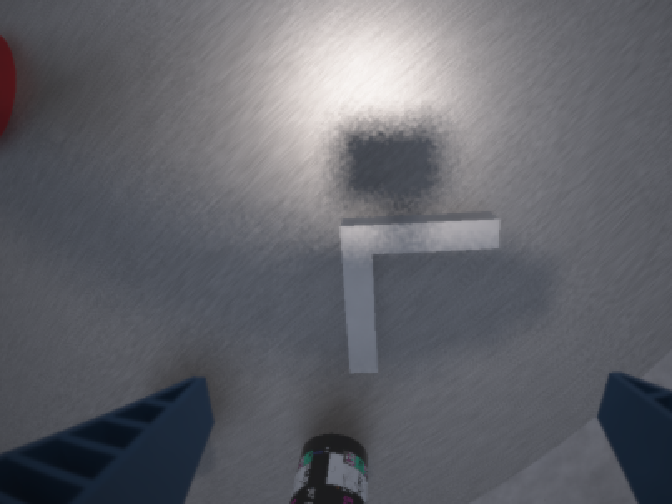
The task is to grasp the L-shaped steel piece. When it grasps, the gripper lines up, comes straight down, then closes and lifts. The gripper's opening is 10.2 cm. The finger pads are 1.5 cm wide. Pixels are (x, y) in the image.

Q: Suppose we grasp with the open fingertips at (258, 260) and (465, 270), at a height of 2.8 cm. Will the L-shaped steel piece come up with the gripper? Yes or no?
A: No
